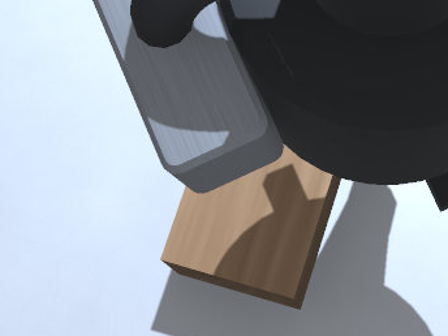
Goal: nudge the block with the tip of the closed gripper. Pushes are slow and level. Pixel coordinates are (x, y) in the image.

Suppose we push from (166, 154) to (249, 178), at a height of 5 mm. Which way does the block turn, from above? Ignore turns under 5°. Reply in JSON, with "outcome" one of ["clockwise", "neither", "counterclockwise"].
{"outcome": "clockwise"}
